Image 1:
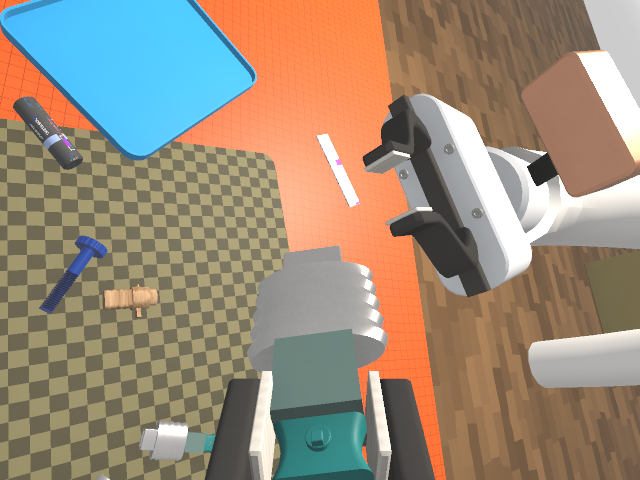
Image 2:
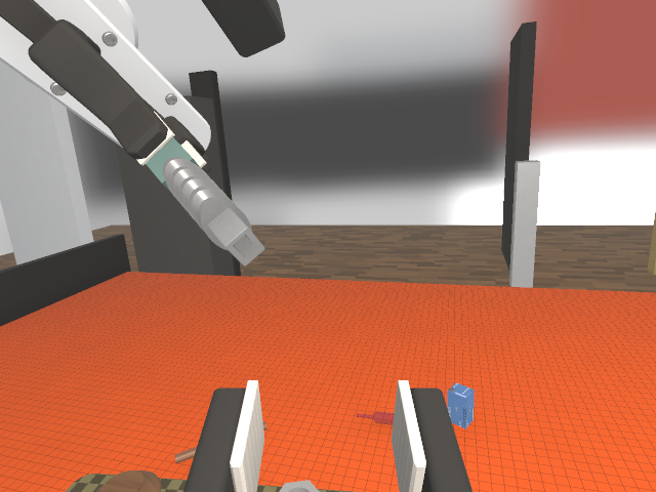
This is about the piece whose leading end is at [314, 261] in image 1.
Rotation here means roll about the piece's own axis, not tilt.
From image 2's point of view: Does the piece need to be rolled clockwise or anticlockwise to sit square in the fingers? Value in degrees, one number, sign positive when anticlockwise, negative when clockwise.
8

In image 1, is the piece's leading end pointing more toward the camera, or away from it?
Away
